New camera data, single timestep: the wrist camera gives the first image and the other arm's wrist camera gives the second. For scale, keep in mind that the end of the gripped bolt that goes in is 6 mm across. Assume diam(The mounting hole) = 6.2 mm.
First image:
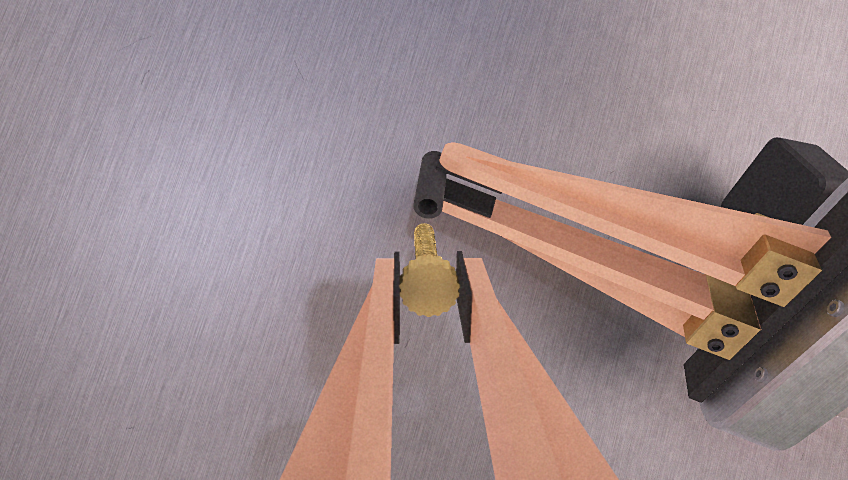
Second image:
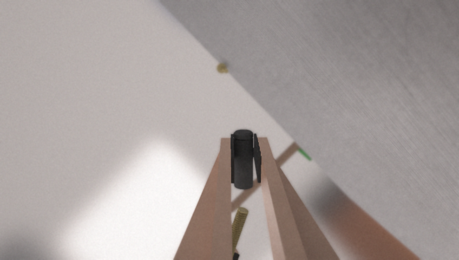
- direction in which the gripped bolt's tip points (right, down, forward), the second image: [0.30, -0.93, -0.19]

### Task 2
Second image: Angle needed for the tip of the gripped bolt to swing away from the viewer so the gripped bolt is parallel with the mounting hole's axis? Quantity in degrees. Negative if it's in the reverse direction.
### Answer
-3

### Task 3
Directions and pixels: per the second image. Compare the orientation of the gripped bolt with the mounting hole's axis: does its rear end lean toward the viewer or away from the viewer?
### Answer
toward

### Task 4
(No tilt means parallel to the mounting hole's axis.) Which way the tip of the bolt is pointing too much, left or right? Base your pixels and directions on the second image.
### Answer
It points too much to the right.

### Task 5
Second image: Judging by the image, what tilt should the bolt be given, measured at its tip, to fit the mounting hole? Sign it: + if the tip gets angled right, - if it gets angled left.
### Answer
-18°
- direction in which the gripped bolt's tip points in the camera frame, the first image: [-0.04, -0.38, 0.92]
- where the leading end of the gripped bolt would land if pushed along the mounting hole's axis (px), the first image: [427, 206]
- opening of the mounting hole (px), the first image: [427, 206]
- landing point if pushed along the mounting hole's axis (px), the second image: [243, 185]
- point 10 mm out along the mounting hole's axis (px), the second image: [243, 204]
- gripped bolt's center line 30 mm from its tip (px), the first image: [428, 277]
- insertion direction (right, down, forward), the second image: [-0.01, -0.97, -0.25]
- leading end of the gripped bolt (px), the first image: [424, 232]
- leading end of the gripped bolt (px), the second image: [243, 209]
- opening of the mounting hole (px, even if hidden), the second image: [243, 185]
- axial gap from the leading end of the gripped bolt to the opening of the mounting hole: 12.8 mm

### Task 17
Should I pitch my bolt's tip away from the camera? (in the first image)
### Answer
No.

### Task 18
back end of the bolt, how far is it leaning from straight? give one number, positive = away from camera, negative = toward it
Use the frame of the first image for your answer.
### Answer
-18°
